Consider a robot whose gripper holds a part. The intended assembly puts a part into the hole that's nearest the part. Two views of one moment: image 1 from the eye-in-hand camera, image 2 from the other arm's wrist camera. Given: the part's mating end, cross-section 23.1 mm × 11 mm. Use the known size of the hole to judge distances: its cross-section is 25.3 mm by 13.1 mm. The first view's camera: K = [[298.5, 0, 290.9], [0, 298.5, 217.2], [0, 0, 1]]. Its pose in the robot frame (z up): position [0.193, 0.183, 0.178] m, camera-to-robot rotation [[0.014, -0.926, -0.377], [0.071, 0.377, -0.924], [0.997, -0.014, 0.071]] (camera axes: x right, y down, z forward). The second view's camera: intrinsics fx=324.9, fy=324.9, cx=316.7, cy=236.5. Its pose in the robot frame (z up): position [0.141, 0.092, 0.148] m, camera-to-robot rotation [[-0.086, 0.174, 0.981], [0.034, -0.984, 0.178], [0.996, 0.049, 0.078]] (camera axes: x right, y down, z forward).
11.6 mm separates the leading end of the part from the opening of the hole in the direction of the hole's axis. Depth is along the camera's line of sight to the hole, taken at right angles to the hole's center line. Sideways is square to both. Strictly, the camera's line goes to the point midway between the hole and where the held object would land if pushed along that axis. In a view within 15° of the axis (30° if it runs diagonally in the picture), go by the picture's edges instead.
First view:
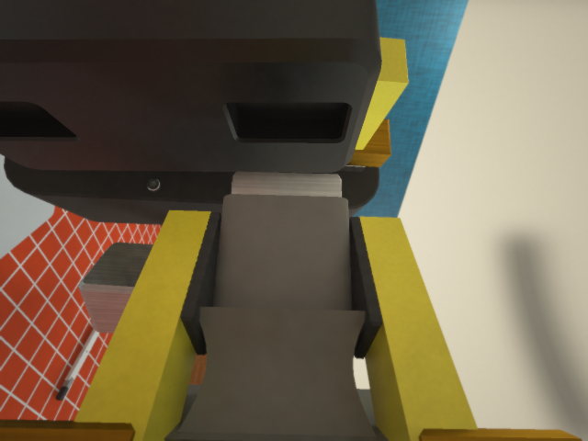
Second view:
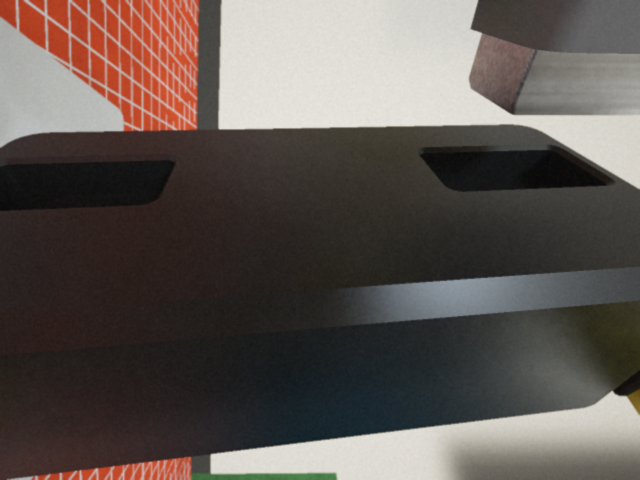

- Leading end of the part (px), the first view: [287, 183]
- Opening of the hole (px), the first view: [288, 124]
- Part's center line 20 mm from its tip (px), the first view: [284, 270]
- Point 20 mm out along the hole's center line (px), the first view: [285, 208]
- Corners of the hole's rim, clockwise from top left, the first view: [224, 104], [349, 105], [341, 141], [237, 140]
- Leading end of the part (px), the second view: [573, 100]
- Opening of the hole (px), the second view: [509, 164]
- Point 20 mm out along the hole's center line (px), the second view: [577, 12]
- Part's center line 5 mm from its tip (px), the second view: [597, 54]
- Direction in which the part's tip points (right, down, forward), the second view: [-0.03, 0.77, 0.63]
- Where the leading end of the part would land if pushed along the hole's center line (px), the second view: [531, 183]
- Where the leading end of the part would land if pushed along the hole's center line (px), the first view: [288, 139]

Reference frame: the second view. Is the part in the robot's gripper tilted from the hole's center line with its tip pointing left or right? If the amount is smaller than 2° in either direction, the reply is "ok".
ok

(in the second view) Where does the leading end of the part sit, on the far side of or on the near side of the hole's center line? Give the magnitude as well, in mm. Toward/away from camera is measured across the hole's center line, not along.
4 mm to the near side

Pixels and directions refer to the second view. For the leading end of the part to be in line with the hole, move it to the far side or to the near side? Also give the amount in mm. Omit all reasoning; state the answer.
4 mm to the far side

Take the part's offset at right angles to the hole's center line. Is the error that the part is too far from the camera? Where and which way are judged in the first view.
Yes

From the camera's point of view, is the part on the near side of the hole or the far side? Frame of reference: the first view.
The far side.
